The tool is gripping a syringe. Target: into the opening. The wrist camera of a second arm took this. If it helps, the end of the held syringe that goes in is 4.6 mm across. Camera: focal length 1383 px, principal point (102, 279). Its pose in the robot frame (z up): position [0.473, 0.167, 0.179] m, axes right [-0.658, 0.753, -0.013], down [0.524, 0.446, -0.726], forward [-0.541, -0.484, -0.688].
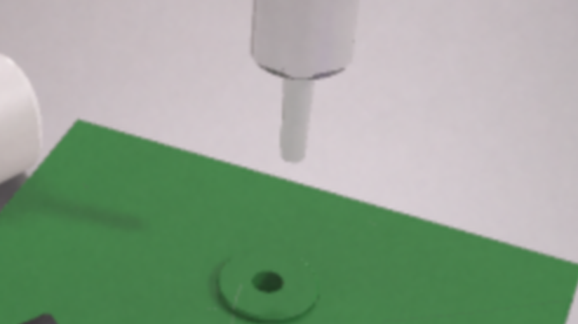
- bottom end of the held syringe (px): (292, 155)
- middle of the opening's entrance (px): (267, 281)
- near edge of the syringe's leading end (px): (291, 162)
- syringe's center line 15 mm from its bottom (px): (299, 71)
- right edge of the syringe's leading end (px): (305, 156)
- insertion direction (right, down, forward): [0.01, 0.73, 0.69]
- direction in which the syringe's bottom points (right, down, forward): [0.02, 0.74, 0.67]
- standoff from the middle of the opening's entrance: 18.8 mm
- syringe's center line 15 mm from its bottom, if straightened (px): (301, 72)
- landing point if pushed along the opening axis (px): (283, 247)

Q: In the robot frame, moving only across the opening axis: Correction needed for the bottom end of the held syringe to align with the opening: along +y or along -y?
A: +y

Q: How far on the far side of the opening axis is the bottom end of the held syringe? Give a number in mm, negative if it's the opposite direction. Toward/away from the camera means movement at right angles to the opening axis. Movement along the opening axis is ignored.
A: 8.2

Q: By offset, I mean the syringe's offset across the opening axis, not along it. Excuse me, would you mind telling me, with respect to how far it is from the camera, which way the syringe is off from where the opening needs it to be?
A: Too far from the camera

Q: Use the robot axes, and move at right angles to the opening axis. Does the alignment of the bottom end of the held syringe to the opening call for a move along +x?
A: yes

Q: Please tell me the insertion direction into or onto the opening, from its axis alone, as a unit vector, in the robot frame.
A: [0.00, 0.00, -1.00]

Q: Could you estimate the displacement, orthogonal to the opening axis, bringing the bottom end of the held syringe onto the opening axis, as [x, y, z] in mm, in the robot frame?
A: [7.9, 2.8, 0.0]

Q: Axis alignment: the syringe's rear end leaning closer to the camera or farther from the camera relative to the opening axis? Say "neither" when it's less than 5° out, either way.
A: neither
